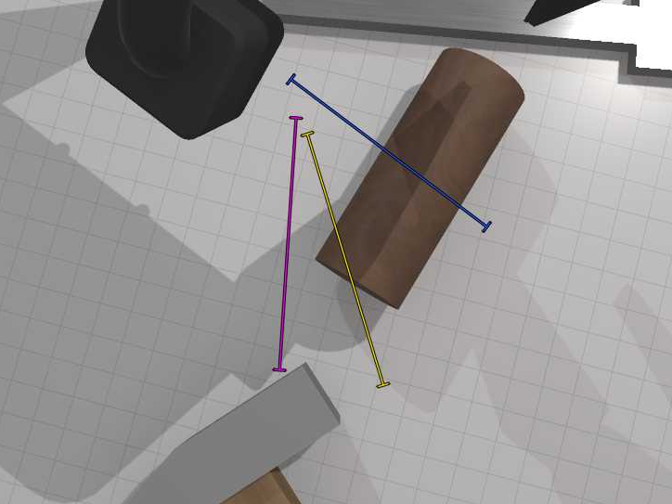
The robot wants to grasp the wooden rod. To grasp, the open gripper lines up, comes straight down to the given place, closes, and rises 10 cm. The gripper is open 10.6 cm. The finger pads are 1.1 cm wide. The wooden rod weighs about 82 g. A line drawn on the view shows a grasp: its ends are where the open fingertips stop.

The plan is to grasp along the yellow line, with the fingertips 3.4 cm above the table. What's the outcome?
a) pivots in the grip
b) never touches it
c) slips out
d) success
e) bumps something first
c
